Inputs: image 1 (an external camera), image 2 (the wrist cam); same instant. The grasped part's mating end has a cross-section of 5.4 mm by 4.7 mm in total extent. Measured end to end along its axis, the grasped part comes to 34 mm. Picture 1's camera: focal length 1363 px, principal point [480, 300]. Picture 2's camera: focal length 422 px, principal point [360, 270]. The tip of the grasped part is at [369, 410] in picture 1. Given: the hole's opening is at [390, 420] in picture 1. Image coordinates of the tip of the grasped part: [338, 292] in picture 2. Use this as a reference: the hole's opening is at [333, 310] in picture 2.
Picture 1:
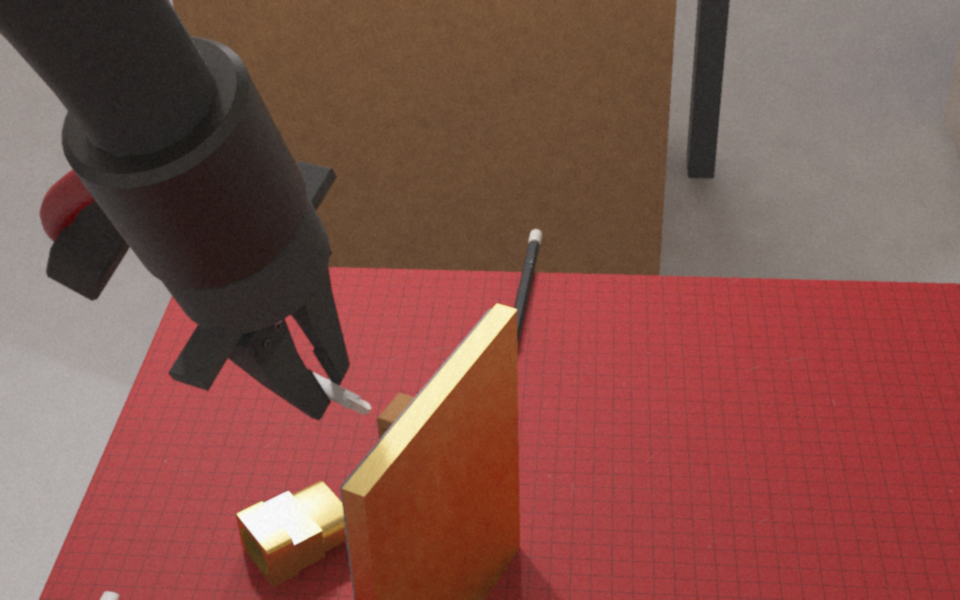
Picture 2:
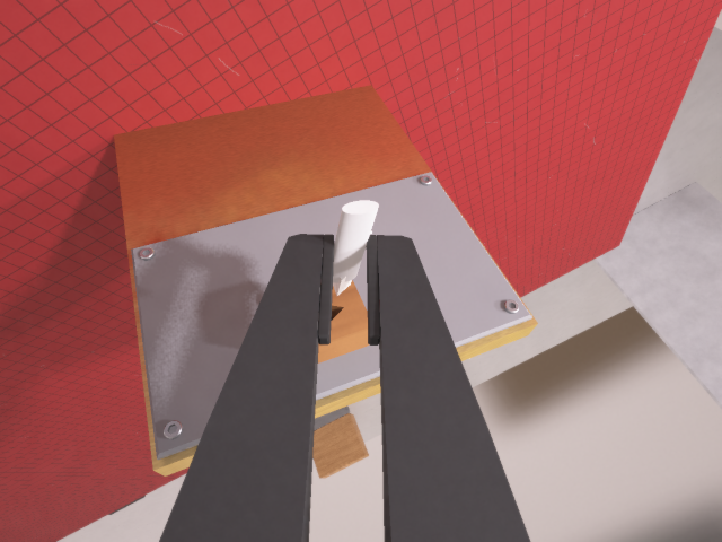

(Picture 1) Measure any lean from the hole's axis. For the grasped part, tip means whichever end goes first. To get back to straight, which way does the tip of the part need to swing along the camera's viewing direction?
Away from the camera

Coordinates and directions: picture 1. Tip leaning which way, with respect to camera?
Toward the camera.

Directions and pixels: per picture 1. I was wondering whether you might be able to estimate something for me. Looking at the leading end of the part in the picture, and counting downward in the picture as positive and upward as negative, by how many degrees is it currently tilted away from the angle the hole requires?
+8°

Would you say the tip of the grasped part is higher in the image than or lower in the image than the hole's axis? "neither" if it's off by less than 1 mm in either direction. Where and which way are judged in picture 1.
higher

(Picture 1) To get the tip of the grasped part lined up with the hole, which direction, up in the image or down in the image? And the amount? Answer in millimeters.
1.3 mm down

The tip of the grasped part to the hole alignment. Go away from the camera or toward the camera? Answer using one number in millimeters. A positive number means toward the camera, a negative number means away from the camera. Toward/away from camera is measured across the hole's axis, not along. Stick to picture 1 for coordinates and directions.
0.5

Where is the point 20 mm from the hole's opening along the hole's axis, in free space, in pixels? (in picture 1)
[348, 406]

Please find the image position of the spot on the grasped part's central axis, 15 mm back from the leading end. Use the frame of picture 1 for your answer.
[341, 395]

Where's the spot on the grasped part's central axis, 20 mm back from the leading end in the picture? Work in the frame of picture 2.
[349, 248]

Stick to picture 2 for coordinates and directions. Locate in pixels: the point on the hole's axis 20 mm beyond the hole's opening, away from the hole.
[332, 272]

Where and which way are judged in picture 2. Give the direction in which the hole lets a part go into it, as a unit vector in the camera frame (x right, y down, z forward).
[-0.04, 0.56, 0.82]

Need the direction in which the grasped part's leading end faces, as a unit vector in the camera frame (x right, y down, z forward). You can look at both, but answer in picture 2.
[-0.18, 0.55, 0.81]

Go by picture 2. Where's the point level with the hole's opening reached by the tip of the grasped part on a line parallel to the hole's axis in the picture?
[338, 310]

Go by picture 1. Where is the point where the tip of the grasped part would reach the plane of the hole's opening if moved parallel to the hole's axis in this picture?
[391, 417]
